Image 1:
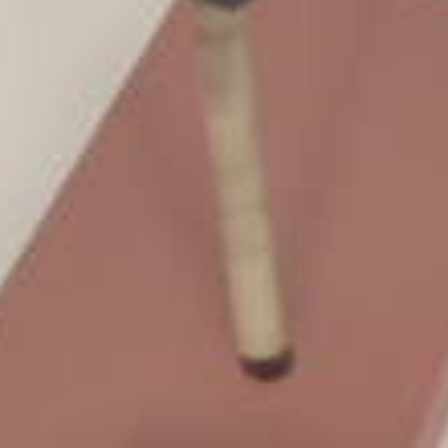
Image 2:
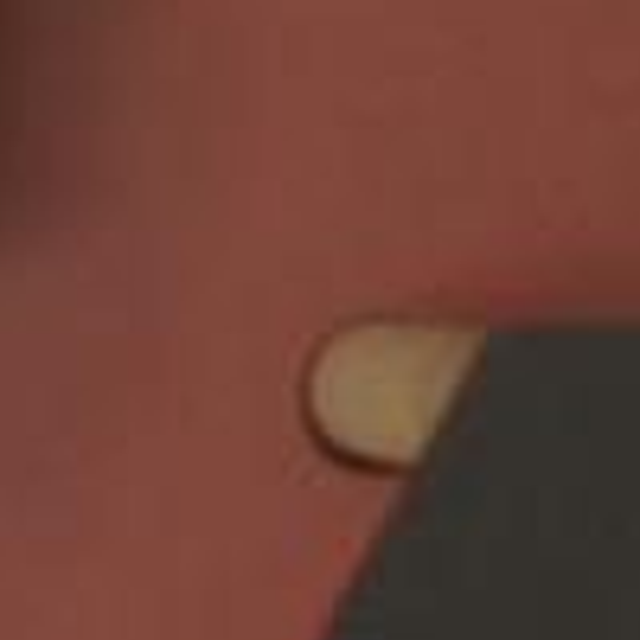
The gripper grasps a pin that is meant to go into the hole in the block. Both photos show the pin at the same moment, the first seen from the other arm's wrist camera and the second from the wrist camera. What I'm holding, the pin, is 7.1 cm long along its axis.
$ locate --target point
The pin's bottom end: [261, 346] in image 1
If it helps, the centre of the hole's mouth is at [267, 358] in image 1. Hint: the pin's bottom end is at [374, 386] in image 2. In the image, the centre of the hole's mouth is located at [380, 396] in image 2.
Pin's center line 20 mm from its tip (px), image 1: [236, 159]
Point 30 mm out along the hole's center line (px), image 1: [261, 151]
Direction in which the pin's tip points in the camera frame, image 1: [0.13, 0.88, 0.46]
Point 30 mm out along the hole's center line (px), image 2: [272, 502]
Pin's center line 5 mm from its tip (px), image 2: [421, 395]
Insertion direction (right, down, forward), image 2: [-0.02, 0.05, 1.00]
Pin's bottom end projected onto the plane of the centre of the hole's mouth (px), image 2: [381, 380]
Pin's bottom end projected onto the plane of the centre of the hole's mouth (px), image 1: [261, 359]
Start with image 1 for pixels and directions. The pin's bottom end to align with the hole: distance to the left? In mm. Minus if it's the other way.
-0.5
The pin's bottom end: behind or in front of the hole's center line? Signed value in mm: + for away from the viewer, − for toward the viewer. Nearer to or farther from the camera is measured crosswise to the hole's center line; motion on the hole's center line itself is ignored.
-0.1
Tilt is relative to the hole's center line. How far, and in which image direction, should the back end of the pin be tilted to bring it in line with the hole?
5° to the right
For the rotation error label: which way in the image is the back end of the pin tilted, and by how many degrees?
Left, 5°
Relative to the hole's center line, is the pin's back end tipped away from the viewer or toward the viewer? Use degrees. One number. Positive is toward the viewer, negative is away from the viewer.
-24
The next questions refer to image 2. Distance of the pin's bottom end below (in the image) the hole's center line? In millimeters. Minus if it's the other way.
-0.5
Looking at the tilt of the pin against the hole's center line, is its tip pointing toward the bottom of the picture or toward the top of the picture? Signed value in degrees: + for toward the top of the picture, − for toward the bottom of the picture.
-2
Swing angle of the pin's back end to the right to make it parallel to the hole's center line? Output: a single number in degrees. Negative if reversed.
-24
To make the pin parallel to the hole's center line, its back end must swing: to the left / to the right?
Left
